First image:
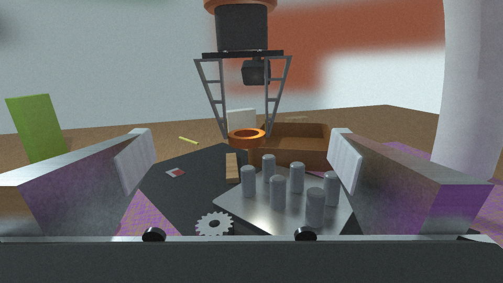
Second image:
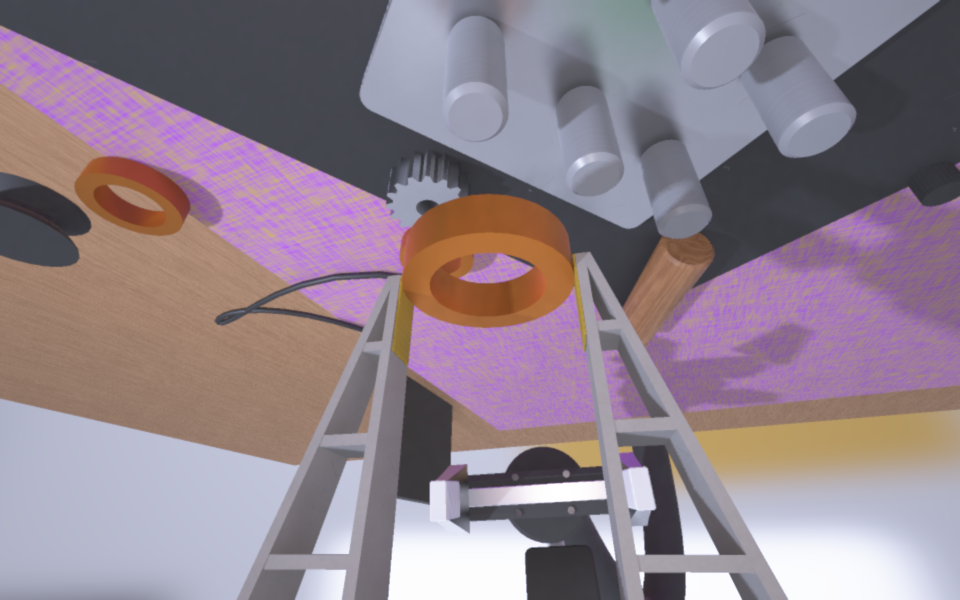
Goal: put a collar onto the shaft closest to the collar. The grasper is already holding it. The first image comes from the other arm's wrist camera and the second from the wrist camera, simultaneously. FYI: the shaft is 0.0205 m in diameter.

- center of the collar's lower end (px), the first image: (246, 142)
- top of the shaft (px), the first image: (247, 167)
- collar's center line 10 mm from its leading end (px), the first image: (246, 134)
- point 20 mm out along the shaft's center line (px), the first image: (247, 153)
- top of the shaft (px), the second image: (475, 118)
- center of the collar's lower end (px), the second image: (487, 252)
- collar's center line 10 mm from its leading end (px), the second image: (487, 282)
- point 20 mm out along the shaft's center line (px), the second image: (475, 162)
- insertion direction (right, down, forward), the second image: [0.00, -0.85, 0.52]
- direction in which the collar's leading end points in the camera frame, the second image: [0.00, -0.86, 0.52]
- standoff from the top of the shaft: 41.0 mm
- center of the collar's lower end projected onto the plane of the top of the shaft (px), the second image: (486, 155)
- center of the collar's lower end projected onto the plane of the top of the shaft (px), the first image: (248, 172)
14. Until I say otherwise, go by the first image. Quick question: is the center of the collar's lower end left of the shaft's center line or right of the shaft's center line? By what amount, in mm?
right, 0.4 mm
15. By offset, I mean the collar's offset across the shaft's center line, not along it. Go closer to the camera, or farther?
Farther.
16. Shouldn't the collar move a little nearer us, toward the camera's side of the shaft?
No
